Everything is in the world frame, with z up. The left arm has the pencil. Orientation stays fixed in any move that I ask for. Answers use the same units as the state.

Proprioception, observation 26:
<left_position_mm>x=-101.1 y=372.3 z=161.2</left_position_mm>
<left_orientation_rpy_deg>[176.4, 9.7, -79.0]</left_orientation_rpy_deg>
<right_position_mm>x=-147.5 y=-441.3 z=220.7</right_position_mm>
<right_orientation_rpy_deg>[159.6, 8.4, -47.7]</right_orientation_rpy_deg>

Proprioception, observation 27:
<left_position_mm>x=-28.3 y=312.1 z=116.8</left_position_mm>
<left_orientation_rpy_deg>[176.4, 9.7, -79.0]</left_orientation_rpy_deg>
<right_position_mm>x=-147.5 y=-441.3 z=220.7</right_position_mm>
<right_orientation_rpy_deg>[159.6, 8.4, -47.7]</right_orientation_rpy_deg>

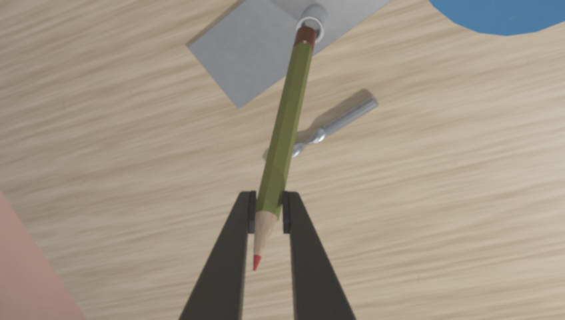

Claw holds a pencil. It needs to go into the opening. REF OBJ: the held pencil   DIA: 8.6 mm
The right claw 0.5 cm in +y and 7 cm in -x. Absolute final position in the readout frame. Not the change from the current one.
x=-217.5 y=-436.3 z=220.7
